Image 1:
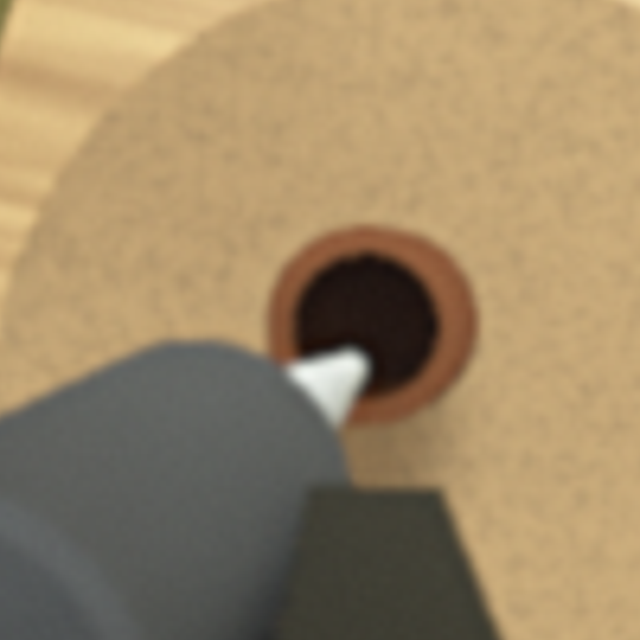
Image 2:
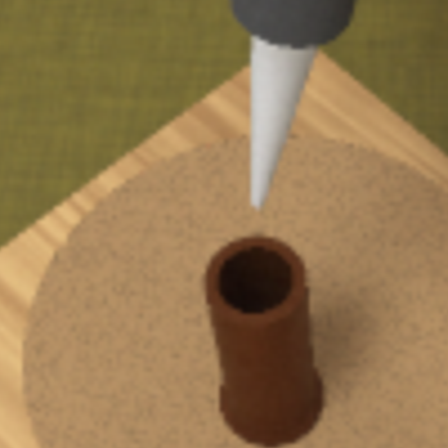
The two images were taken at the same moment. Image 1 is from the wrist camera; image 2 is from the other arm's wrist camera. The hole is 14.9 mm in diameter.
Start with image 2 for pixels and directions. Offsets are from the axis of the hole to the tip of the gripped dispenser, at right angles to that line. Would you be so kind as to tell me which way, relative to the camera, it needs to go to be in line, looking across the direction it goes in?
Toward the camera
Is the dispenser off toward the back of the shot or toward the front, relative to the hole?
Toward the back
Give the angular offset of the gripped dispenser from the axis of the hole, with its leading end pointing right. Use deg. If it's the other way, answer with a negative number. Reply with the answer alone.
-9.3
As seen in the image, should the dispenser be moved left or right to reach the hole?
Left
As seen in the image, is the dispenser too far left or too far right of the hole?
Too far right
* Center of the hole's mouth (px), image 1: (365, 325)
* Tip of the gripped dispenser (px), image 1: (350, 368)
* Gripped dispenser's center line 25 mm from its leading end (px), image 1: (292, 416)
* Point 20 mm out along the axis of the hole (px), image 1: (355, 327)
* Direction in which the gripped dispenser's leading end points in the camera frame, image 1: [0.15, -0.21, 0.96]
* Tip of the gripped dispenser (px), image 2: (258, 202)
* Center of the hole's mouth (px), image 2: (255, 280)
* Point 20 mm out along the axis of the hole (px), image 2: (247, 225)
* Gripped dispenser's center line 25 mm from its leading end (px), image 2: (272, 116)
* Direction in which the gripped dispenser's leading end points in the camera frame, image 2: [-0.15, 0.53, 0.83]
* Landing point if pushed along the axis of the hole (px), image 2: (265, 266)
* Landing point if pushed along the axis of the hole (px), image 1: (362, 361)
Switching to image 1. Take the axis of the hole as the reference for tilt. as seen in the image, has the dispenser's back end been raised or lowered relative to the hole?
it's been lowered.
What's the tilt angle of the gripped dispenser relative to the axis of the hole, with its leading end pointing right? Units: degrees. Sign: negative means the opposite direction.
6.9
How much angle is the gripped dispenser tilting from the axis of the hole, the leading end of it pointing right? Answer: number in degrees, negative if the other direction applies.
6.9
